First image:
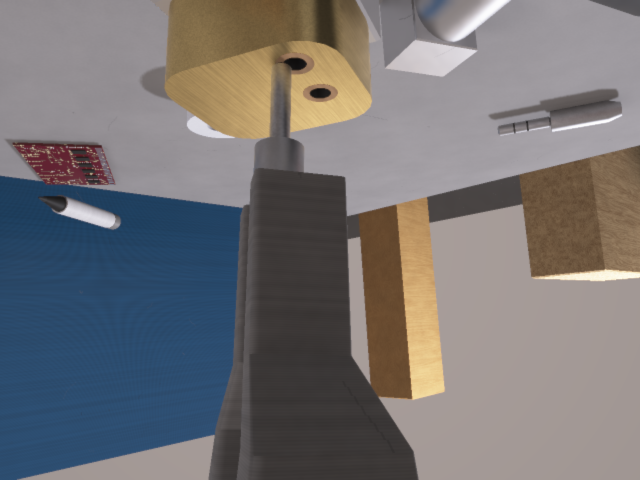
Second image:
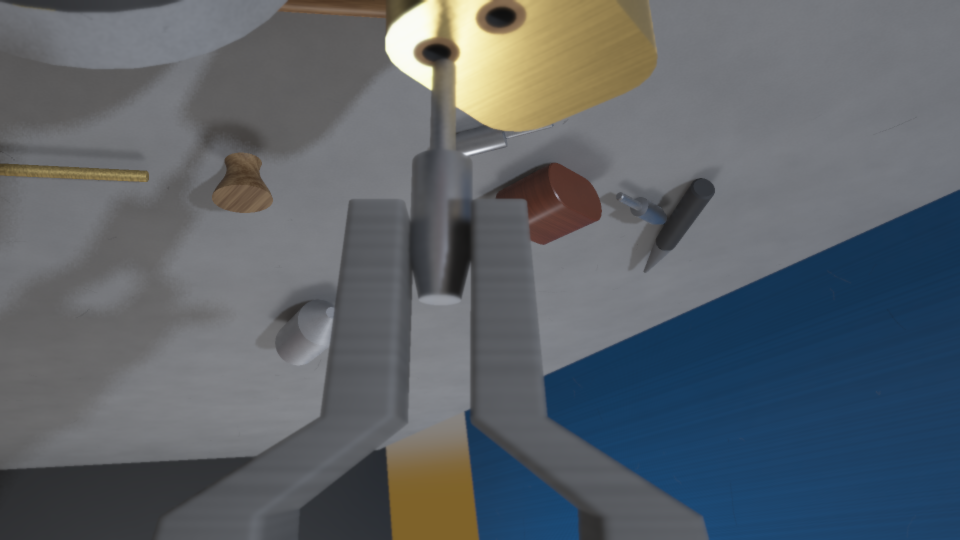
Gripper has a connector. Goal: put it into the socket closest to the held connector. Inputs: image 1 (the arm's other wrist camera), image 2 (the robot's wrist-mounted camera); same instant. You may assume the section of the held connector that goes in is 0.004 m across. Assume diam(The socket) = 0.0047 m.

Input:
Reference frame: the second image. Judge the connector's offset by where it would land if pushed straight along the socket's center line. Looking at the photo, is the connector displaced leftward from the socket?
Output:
No
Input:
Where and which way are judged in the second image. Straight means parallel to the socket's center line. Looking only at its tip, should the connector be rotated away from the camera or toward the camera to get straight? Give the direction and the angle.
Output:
Away from the camera, 2°
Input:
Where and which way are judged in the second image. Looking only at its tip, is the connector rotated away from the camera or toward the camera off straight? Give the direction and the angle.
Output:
Toward the camera, 2°
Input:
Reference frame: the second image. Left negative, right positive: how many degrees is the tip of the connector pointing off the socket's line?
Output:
3°
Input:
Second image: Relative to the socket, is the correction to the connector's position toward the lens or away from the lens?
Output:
Toward the lens
